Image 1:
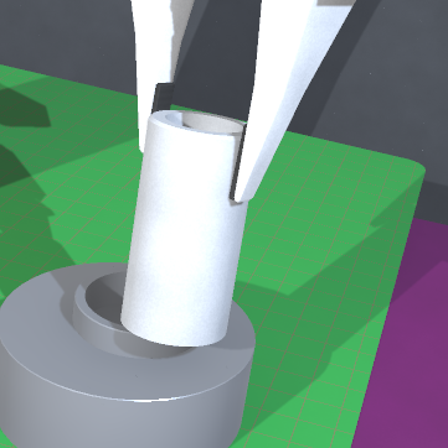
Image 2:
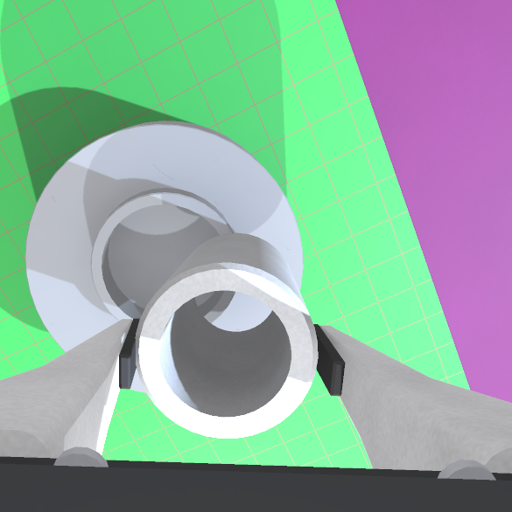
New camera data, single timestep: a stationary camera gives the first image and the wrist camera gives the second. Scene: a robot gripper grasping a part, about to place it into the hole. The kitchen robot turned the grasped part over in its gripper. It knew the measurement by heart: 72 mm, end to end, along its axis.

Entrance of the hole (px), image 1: [141, 298]
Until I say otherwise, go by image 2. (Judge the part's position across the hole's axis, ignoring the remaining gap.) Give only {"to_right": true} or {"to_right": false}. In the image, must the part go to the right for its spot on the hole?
{"to_right": false}
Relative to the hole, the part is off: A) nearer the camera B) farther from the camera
B
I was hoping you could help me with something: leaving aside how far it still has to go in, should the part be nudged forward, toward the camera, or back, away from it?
forward
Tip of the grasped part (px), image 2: [235, 291]
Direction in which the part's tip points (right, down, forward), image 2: [0.10, -0.26, 0.96]
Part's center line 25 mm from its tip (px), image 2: [232, 307]
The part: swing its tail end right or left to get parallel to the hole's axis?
Right
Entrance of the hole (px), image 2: [165, 268]
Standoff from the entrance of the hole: 3.0 mm
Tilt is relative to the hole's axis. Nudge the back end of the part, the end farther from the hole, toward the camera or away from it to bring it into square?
Away from it
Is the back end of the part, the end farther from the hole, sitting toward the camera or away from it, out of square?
Toward the camera
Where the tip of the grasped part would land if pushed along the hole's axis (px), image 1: [172, 331]
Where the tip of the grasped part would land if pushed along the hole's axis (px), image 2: [235, 288]
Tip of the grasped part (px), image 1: [173, 323]
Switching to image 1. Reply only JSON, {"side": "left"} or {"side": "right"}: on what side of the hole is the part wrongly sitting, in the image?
{"side": "right"}
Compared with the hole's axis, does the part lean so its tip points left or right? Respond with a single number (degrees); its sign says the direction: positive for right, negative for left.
-1.0
